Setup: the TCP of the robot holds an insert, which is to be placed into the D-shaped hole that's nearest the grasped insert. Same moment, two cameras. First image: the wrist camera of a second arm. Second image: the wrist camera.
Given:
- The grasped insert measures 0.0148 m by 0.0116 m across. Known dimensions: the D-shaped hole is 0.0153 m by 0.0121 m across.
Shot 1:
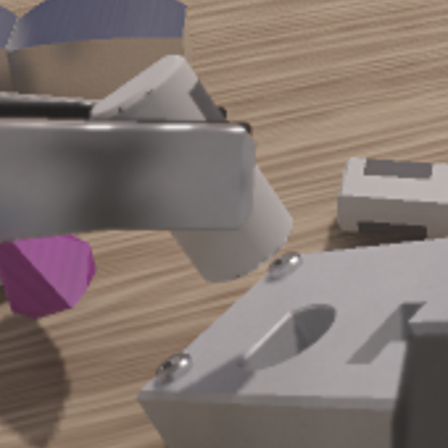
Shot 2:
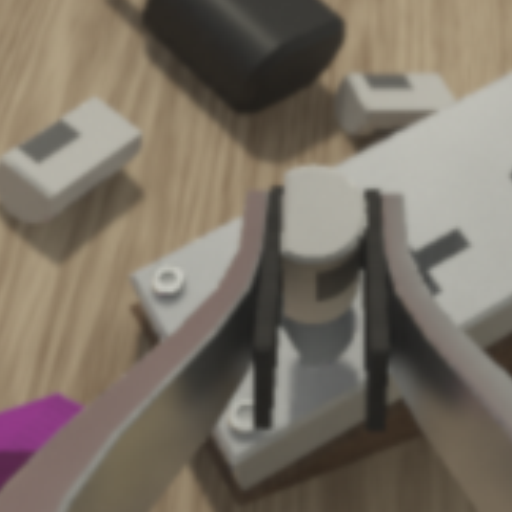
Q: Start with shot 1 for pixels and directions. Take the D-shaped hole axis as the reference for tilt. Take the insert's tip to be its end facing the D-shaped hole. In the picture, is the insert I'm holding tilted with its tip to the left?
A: No
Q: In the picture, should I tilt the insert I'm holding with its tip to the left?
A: Yes
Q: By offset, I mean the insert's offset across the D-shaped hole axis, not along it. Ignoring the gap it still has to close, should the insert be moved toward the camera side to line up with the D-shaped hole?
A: No
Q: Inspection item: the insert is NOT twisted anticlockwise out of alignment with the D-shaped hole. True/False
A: True
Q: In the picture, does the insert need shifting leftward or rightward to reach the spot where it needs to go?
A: It needs shifting leftward.
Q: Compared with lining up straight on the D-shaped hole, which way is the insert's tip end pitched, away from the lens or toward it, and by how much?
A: Away from the lens, 4°
